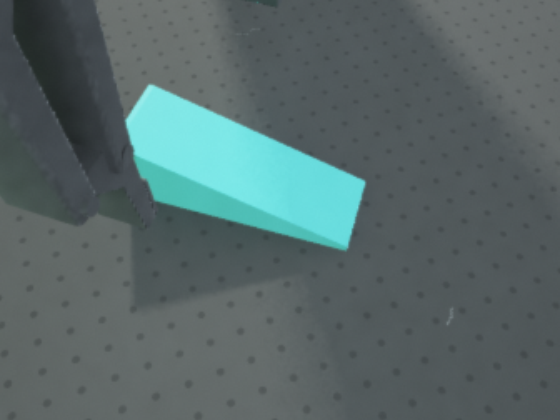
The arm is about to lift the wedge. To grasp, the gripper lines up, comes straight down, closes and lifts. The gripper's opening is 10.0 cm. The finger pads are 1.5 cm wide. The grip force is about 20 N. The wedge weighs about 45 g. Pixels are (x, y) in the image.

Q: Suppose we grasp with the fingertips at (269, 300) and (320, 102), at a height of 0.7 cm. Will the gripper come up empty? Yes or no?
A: No
